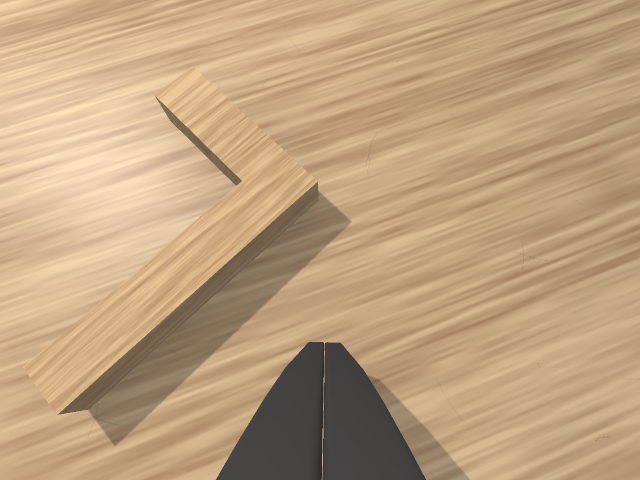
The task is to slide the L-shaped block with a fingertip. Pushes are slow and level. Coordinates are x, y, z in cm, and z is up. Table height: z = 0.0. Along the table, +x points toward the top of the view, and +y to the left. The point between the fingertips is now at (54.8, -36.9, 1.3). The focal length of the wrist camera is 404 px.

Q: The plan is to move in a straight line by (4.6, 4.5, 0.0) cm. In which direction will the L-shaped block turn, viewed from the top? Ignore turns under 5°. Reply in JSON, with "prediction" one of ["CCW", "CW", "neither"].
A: {"prediction": "neither"}

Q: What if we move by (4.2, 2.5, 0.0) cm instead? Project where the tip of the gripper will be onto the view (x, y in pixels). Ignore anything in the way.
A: (256, 240)
